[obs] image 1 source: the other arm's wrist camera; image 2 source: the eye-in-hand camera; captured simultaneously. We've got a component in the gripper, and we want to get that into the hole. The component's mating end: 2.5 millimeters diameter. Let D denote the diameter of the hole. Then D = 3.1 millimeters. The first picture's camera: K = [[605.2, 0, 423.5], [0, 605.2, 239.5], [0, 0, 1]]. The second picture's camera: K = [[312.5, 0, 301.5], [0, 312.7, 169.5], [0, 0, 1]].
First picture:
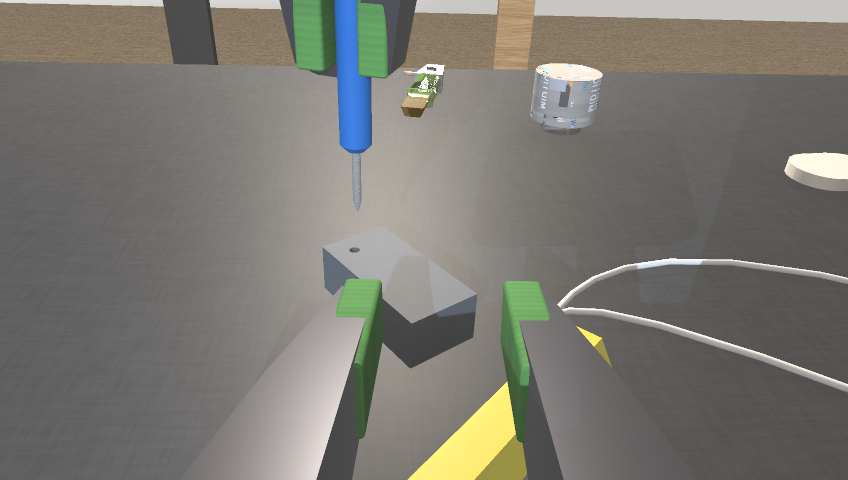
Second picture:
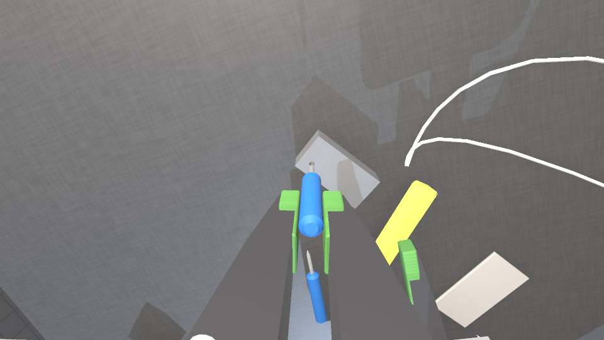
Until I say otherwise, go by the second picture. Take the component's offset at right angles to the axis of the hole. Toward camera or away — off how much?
3.5 mm toward the camera.
